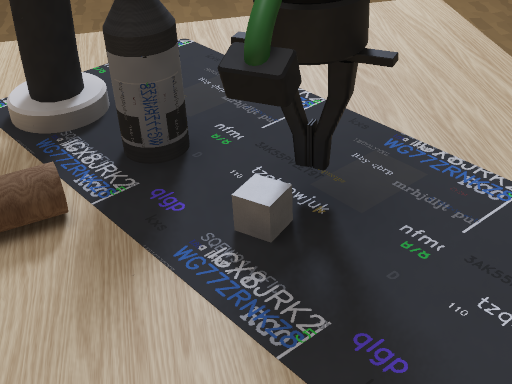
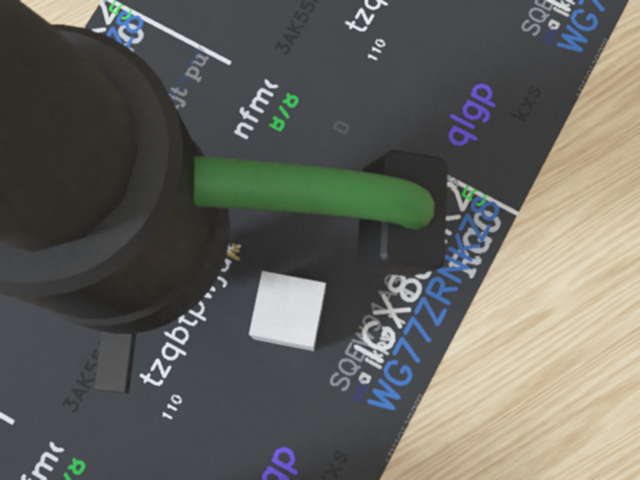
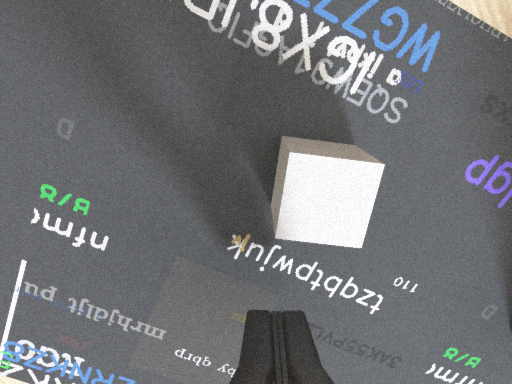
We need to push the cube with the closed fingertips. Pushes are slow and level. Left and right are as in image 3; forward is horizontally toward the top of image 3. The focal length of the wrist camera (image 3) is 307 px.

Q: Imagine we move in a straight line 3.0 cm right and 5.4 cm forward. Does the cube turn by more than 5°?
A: Yes.
